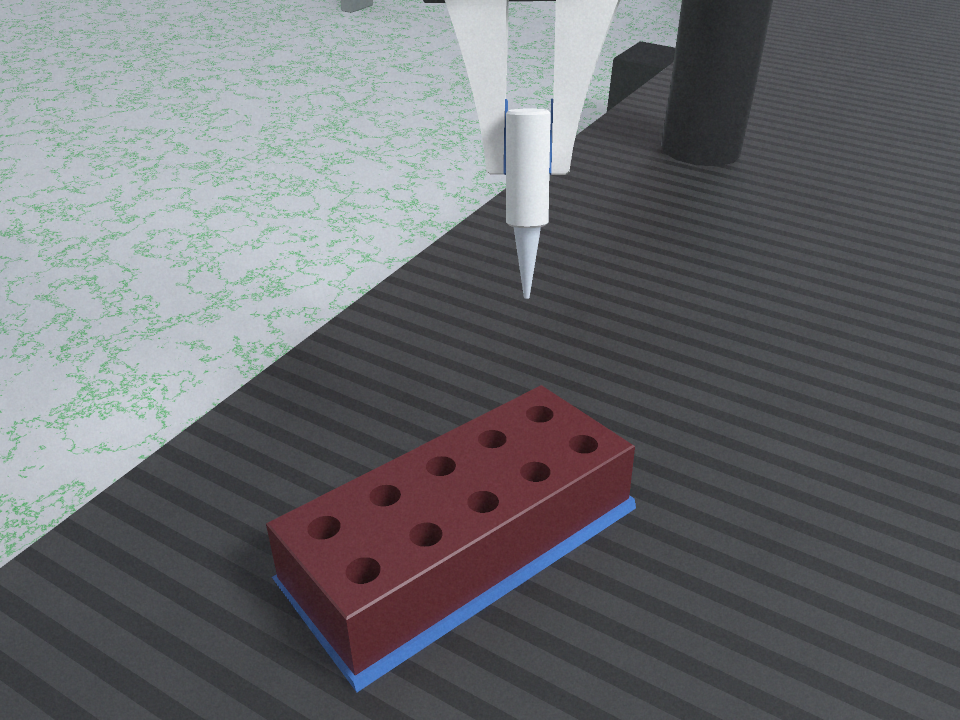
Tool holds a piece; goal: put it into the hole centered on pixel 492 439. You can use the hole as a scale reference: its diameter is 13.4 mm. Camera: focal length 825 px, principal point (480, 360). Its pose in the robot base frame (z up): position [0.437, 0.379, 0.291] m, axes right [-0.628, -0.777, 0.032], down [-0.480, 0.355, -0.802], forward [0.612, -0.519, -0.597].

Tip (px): (526, 297)
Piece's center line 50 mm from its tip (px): (527, 178)
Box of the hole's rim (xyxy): [477, 430, 506, 448]
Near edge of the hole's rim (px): (491, 448)
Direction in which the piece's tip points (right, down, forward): [0.01, 0.93, 0.37]
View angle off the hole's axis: 51.1°
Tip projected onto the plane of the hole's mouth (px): (523, 429)
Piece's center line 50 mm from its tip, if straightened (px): (528, 185)
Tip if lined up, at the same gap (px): (491, 306)
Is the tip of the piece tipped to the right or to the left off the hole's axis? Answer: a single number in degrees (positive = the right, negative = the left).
0.4
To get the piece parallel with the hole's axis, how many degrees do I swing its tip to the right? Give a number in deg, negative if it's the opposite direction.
-0.4
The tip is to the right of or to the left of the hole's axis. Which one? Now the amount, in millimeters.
Right, 15 mm
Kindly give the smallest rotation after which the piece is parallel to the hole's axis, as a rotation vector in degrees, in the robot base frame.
[-7, -9, 1]
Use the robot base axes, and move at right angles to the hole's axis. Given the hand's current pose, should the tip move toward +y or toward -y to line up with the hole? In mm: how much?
+y, 16 mm
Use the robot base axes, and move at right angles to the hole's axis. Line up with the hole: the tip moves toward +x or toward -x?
+x
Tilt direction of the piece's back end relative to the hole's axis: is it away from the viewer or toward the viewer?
Away
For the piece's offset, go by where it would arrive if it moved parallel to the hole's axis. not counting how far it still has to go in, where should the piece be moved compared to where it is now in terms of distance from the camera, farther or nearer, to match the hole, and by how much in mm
nearer, 7 mm
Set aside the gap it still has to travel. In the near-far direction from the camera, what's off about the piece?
It's too far from the camera.
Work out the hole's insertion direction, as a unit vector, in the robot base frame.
[-0.07, 0.00, -1.00]
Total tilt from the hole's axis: 11.9°
